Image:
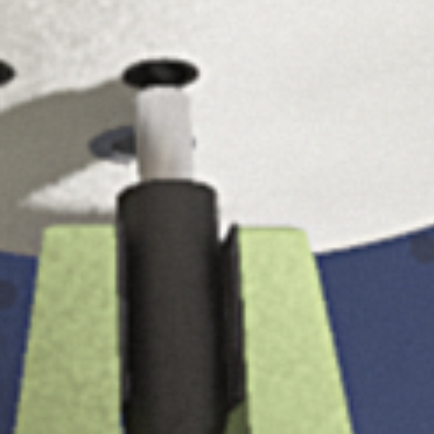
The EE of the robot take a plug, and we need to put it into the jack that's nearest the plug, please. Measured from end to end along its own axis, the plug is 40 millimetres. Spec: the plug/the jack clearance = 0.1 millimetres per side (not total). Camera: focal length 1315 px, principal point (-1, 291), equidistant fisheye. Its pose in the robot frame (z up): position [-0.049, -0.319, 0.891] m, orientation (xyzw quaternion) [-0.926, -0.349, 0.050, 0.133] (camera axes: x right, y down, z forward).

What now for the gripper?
It's lined up and straight, so guide it straight in.
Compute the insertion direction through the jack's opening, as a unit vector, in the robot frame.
[-0.66, 0.75, 0.00]
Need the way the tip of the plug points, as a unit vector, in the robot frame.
[-0.66, 0.75, 0.00]
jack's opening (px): (160, 74)
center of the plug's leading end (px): (161, 91)
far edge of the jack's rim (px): (161, 86)
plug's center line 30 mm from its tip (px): (174, 391)
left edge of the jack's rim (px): (132, 75)
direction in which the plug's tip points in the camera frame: [0.00, -0.96, 0.28]
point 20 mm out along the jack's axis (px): (169, 267)
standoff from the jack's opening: 2 mm
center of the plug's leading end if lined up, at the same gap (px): (161, 92)
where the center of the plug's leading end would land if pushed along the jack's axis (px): (160, 74)
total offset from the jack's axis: 0 mm
